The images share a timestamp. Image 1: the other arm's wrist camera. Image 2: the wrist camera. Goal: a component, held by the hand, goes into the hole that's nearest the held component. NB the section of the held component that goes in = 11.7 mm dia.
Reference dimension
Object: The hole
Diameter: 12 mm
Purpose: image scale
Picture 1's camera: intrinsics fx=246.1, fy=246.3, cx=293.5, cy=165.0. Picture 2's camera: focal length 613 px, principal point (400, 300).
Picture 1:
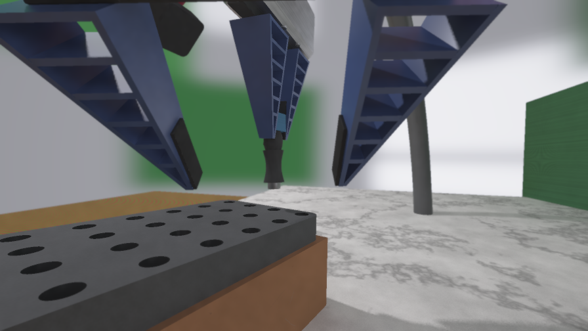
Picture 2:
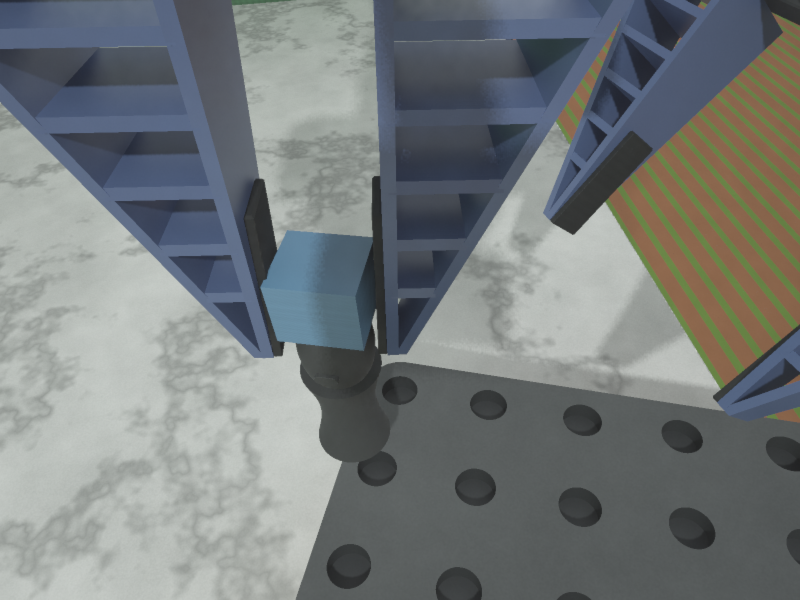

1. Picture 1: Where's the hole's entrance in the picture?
(273, 209)

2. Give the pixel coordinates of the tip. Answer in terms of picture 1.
(274, 188)

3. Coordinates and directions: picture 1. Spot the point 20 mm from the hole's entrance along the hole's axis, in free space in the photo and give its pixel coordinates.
(274, 187)

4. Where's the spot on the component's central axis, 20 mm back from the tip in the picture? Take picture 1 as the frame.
(273, 167)

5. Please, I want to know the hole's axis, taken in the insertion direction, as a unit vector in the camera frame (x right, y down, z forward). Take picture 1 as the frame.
[-0.02, 1.00, 0.03]

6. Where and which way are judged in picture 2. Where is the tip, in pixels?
(356, 441)

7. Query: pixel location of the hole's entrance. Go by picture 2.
(377, 468)

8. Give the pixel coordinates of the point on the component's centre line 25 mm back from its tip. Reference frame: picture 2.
(346, 389)

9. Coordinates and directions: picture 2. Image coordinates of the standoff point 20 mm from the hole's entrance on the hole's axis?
(372, 430)

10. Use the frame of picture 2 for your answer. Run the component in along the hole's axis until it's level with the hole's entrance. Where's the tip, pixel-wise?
(362, 475)

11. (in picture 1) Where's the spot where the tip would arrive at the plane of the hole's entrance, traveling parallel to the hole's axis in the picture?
(273, 208)

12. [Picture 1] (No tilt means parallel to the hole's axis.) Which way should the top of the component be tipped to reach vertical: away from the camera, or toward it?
toward

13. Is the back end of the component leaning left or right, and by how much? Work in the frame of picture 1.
Left, 2°

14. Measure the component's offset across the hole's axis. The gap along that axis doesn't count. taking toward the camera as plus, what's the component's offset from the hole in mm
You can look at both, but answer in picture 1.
-4.9 mm

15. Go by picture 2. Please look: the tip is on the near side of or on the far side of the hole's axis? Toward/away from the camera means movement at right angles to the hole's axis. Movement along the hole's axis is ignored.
Near side

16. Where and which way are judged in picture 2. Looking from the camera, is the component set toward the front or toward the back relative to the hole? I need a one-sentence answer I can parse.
It is set toward the front.

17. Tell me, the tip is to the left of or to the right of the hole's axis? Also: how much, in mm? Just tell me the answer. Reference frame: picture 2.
4.7 mm left
